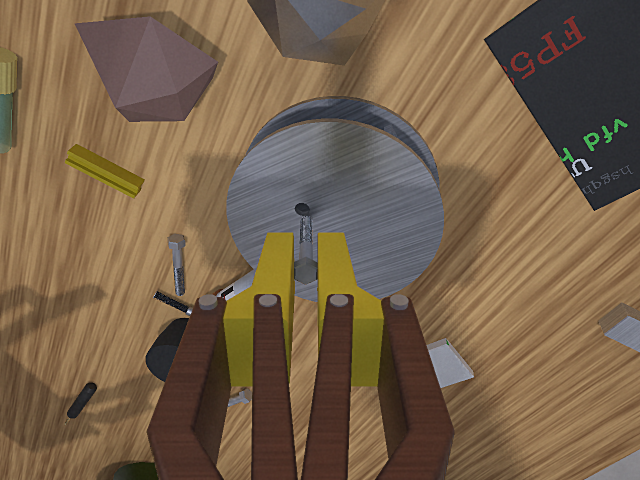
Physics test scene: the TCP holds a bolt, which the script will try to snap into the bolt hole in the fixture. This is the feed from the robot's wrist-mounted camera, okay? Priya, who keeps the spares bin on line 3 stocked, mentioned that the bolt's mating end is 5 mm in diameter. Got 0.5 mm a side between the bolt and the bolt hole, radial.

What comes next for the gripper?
Swing the bolt's tail end 6 degrees left and 7 degrees away from the camera, pivoting on its tip. Shift the bolt 3 mm left and 3 mm toward the camera. Then push it straight in.
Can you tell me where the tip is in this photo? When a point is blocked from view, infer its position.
(306, 221)
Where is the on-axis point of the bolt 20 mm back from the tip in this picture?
(306, 248)
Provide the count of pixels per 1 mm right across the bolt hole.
2.6
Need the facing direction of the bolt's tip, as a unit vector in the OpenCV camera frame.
[0.00, -0.50, 0.87]
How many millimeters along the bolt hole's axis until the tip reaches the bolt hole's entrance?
3 mm
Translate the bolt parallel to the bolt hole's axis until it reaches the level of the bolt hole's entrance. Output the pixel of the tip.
(307, 217)
